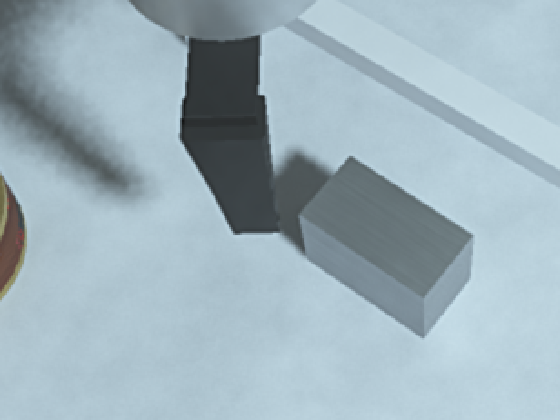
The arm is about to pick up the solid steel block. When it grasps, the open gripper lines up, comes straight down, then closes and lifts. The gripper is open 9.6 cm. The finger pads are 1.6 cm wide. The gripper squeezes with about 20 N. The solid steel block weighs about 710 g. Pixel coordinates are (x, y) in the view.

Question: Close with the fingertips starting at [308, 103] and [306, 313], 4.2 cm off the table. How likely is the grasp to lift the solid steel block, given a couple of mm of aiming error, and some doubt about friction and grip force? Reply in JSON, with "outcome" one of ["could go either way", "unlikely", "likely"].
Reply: {"outcome": "unlikely"}
